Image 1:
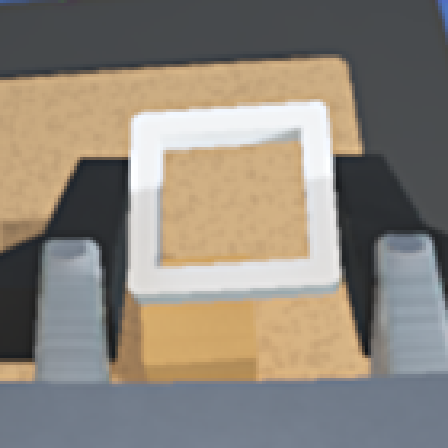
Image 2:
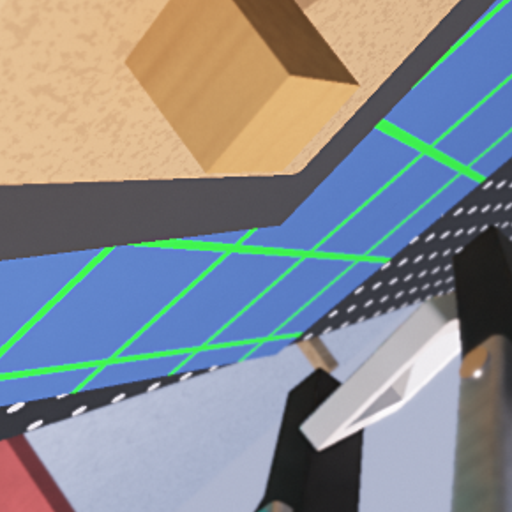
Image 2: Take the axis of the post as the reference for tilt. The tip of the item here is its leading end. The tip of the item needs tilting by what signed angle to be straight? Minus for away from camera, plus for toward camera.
+2.5°

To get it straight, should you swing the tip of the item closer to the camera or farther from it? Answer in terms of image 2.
closer

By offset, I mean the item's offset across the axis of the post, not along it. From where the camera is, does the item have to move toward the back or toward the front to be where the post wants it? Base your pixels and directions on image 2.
front

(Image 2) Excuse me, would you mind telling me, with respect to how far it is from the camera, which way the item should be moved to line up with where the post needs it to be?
Nearer the camera

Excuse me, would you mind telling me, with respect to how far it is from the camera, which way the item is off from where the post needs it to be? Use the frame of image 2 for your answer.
Too far from the camera

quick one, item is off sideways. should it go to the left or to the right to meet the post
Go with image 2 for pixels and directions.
to the right

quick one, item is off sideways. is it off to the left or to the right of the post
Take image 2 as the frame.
to the left

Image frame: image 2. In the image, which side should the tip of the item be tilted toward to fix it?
Right

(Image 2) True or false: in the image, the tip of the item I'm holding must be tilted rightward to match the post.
True

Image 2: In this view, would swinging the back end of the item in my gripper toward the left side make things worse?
No
